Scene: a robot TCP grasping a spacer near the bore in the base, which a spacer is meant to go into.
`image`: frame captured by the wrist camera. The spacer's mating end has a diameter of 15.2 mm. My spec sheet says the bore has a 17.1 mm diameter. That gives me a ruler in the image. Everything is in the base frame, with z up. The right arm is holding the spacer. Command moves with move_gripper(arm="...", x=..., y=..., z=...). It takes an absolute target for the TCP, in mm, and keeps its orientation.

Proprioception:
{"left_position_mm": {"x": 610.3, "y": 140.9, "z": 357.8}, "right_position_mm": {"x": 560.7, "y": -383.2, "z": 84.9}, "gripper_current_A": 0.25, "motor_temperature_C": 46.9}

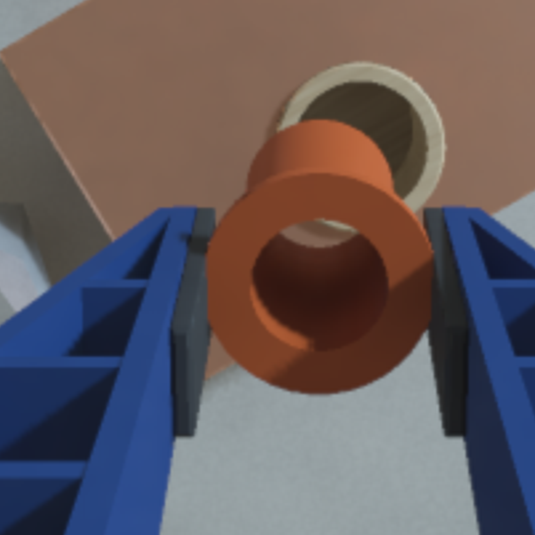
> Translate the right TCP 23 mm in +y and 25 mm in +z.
move_gripper(arm="right", x=560.7, y=-360.2, z=109.9)
